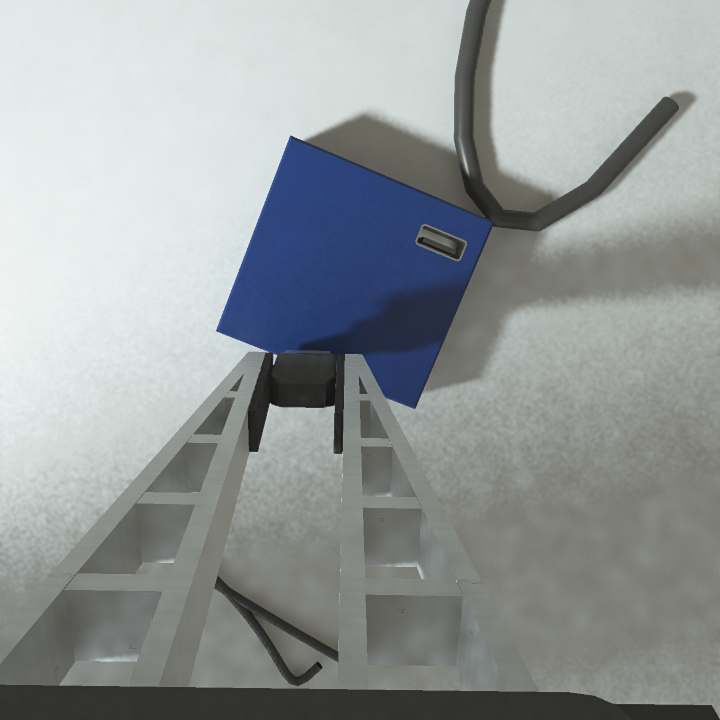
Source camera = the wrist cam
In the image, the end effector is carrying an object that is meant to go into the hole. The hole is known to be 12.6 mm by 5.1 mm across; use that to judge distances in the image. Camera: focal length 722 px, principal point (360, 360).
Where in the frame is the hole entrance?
(441, 242)
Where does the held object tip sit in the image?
(307, 358)
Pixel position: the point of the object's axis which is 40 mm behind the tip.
(302, 394)
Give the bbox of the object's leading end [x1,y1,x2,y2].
[285, 349, 329, 366]
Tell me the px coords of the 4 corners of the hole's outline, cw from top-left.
(423, 224), (466, 242), (458, 260), (416, 242)
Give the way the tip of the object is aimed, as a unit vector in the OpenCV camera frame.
[-0.04, -0.20, 0.98]
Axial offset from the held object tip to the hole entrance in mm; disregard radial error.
Can't tell exactly from nearly end-on: probably 0 to 16 mm. A side view would settle it.
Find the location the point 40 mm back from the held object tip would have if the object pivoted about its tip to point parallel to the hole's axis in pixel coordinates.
(302, 385)
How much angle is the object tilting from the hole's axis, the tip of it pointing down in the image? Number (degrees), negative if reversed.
-3
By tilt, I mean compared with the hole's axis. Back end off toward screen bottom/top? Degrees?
Toward screen bottom, 3°
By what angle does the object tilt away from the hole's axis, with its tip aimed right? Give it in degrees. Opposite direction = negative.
0
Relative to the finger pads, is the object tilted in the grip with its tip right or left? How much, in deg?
left, 1°
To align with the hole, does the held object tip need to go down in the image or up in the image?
up
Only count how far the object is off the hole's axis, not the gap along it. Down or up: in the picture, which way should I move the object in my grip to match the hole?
up
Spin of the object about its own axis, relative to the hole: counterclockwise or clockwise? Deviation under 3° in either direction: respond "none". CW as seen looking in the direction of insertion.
counterclockwise
